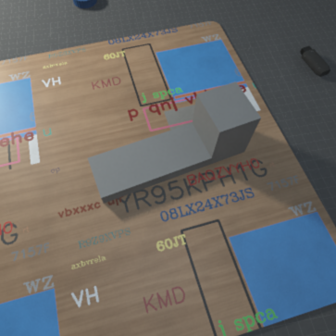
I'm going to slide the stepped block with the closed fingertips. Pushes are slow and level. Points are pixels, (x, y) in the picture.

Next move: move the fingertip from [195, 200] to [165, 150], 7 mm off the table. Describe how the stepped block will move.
It slides, and turns clockwise by about 20° (seen from above).
